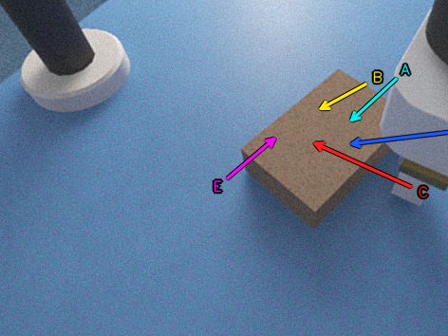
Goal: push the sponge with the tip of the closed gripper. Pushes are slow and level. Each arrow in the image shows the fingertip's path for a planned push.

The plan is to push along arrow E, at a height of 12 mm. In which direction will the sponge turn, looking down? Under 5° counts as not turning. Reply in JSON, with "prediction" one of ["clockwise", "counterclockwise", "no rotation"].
{"prediction": "clockwise"}
